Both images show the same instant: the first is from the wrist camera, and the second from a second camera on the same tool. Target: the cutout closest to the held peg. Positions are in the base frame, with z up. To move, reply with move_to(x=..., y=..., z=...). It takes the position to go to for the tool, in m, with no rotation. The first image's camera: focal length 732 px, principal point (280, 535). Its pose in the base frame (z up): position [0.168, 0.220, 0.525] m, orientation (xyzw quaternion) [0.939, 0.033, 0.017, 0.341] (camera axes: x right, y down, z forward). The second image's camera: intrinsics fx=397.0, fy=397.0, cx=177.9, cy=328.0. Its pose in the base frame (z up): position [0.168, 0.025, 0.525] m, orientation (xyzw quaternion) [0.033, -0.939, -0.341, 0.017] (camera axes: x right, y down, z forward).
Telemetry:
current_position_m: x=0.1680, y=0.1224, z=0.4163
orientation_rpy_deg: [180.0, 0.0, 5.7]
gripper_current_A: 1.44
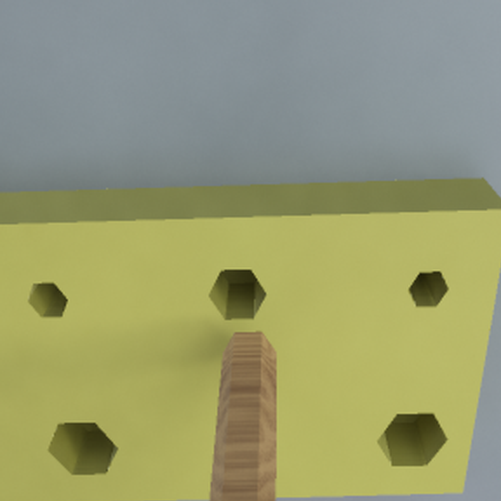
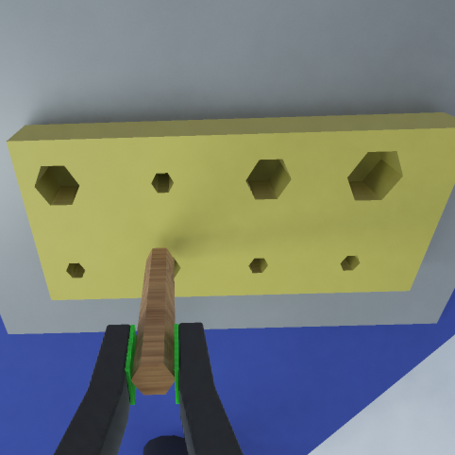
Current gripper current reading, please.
1.44 A
